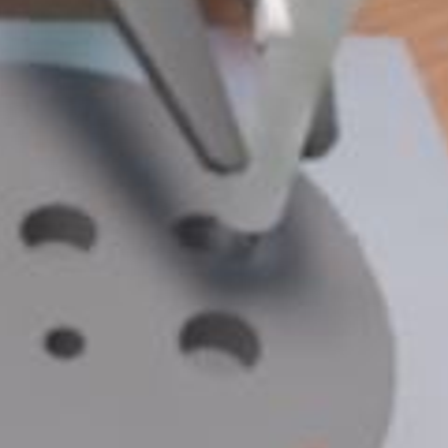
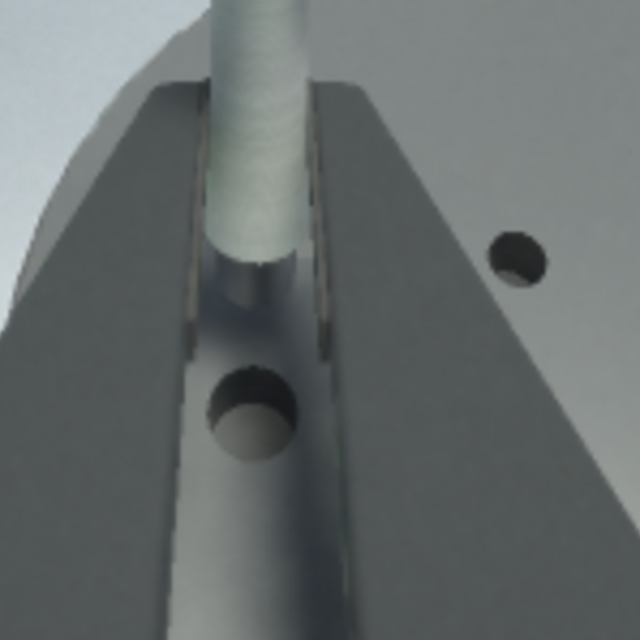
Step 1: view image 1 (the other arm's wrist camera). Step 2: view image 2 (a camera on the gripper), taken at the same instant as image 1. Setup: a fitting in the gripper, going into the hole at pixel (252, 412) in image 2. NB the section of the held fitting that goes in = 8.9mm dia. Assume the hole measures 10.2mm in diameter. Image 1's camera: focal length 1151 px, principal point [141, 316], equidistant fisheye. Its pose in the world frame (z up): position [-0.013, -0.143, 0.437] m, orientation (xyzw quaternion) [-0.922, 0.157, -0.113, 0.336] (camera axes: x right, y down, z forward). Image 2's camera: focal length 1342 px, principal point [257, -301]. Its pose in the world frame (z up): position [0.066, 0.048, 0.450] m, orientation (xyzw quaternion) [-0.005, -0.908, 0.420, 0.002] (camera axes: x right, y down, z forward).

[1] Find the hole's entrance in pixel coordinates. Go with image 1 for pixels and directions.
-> [201, 232]
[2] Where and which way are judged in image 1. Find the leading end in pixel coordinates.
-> [232, 238]
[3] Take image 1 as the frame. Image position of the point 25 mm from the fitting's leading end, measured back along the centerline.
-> [267, 143]
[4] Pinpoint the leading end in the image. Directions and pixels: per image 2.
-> [255, 274]
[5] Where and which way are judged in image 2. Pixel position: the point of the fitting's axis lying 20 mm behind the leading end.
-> [257, 154]
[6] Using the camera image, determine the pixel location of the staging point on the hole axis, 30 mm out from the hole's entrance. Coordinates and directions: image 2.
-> [251, 283]
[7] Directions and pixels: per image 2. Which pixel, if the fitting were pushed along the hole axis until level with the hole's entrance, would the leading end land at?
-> [255, 313]
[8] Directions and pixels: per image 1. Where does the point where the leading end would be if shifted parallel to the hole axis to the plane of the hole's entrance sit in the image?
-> [224, 276]
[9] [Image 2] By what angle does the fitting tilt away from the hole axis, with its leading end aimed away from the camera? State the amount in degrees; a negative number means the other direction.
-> -9
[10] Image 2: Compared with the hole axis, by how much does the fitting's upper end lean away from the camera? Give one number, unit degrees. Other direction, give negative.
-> 9
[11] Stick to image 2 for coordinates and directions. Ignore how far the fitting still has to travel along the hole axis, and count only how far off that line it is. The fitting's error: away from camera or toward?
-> Away from the camera.
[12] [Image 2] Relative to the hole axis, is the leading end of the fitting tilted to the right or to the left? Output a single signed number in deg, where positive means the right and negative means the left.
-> -1
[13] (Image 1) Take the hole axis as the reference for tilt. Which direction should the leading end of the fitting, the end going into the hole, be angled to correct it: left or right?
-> right
